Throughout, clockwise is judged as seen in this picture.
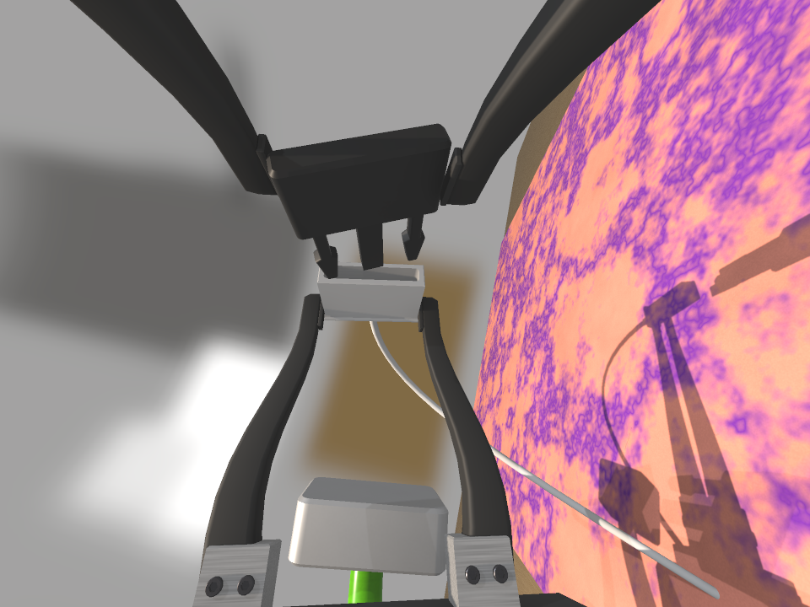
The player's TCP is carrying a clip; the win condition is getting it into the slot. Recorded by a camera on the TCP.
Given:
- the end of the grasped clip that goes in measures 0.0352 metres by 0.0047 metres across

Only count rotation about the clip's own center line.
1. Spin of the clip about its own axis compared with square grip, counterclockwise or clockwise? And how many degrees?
counterclockwise, 15.5°
